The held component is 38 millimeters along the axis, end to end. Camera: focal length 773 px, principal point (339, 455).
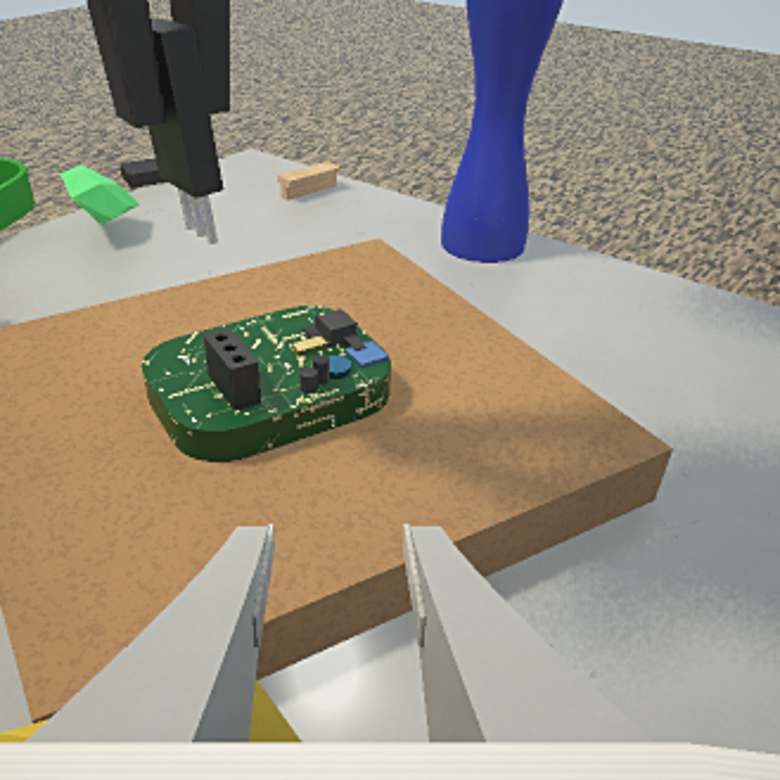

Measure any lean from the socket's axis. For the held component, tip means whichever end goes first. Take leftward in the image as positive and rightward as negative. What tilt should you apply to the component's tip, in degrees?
5.1°
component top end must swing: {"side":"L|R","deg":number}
{"side":"R","deg":5.1}
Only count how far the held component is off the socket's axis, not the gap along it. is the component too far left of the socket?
yes
